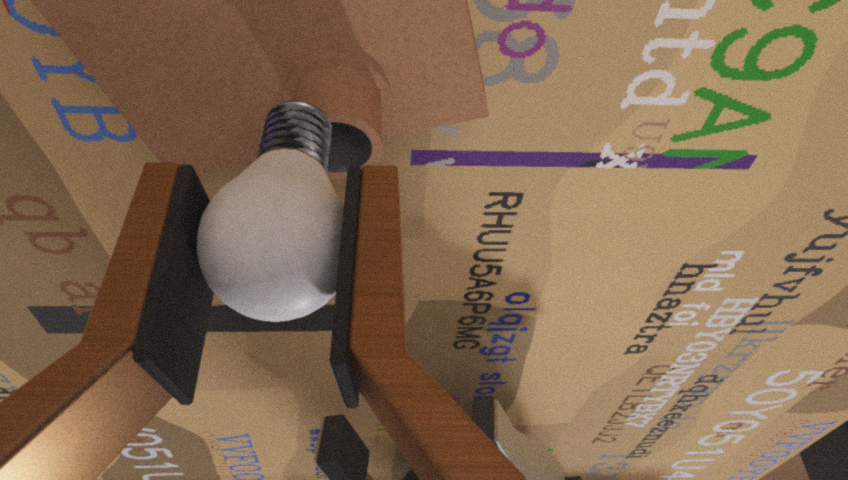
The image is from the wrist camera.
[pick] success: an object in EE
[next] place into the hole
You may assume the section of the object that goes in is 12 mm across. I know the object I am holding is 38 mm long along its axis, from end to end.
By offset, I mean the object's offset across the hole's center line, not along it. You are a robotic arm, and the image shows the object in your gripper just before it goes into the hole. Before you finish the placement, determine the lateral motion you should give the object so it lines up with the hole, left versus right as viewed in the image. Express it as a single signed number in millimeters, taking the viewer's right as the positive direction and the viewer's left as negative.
+7 mm

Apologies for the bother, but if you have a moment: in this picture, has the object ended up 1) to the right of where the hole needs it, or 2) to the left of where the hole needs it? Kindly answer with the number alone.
2

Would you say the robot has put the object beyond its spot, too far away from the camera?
No

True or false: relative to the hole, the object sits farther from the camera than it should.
False

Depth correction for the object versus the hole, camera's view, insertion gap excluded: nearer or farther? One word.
farther

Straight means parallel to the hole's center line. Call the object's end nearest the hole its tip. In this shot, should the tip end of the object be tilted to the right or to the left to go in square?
It should be tilted to the left.

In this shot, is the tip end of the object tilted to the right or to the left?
It's tilted to the right.
